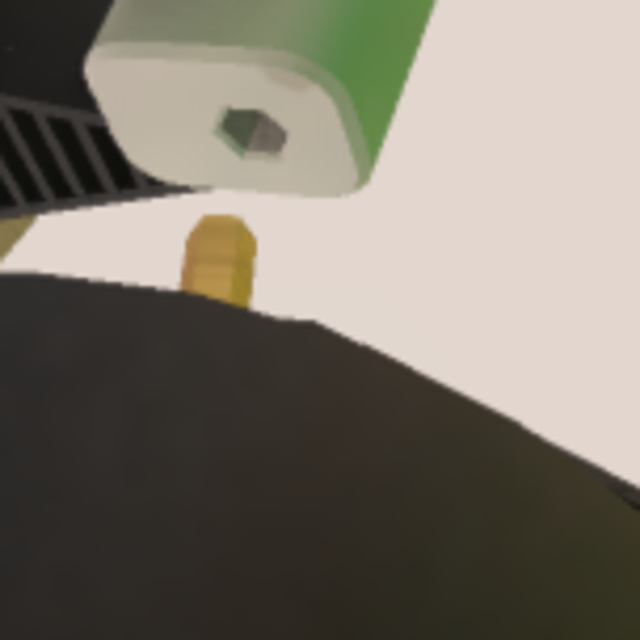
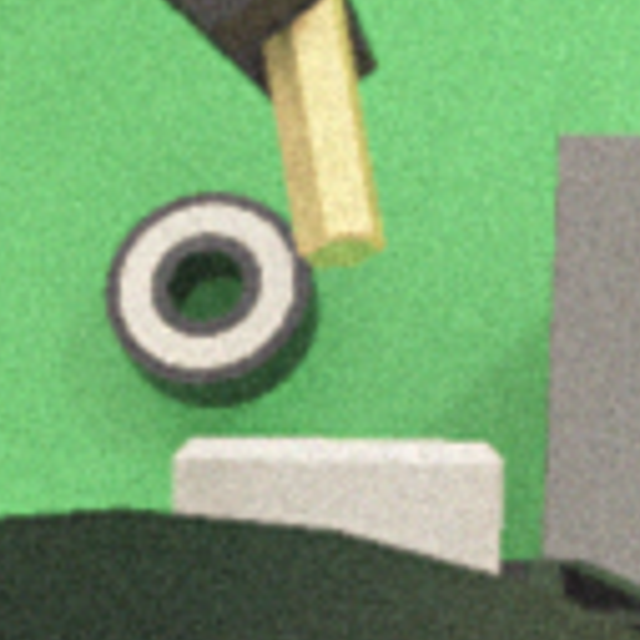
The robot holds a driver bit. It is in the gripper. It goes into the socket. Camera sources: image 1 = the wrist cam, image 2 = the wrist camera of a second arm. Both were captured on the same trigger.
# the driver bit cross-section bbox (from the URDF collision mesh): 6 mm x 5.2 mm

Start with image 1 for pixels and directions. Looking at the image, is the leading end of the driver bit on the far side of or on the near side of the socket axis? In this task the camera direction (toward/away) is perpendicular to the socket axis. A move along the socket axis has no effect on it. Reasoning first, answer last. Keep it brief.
Image 1: tip at [222, 236], socket at [252, 135]
Image 2: tip at [342, 253], socket at [356, 441]
Let g be the gap along the axis, d the offset away from image 1's camera, and s the offset to the right in image 1
s ≈ 1.0 mm
In image 1 it looks 8.9 mm out along the axis: 0.81 g + 0.58 d = 8.9
In image 2 it looks -1.2 mm across the axis (right is positive): 0.84 d + 0.55 s = -1.2
Solving: g = 12.5 mm, d = -2.1 mm
So: Near side
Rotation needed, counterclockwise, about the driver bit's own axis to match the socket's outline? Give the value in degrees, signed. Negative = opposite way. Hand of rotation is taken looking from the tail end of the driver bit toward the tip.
+13
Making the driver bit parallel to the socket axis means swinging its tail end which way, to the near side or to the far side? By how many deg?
Far side, 19°
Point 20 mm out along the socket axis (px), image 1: [177, 314]
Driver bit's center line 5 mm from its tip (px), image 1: [217, 274]
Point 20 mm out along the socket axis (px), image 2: [363, 137]
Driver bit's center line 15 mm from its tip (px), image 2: [309, 58]
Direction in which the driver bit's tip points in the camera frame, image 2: [0.17, 0.97, -0.20]
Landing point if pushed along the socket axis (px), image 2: [338, 440]
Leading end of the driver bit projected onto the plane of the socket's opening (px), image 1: [268, 127]
